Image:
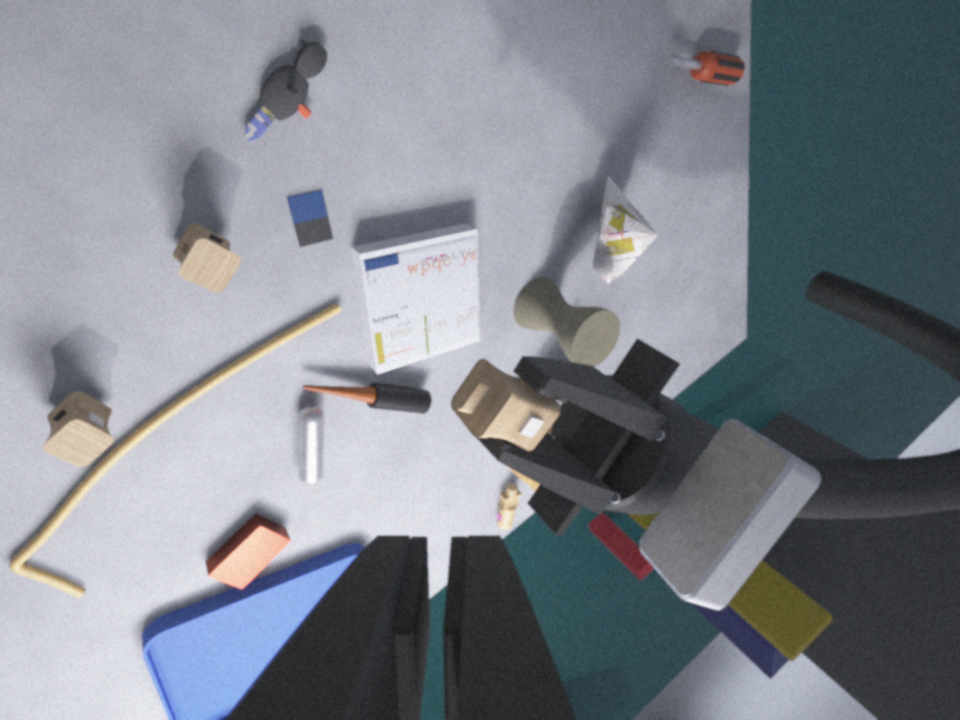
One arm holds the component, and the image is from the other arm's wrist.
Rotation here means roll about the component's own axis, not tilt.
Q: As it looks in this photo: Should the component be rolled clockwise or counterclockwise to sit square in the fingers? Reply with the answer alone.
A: Counterclockwise

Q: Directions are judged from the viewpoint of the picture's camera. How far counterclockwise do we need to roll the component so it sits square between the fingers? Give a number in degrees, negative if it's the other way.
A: 4
